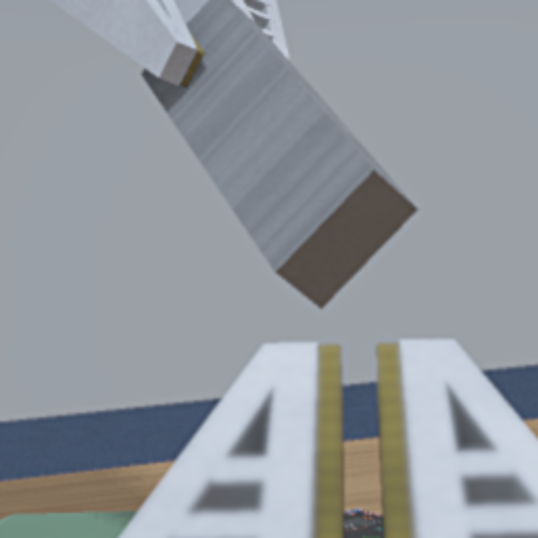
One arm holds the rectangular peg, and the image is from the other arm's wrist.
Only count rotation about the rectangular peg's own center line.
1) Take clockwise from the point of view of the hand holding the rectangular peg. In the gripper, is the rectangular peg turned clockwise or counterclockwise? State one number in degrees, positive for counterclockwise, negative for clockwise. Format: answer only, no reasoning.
17
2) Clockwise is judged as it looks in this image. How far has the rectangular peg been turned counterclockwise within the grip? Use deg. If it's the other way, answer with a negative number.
-17
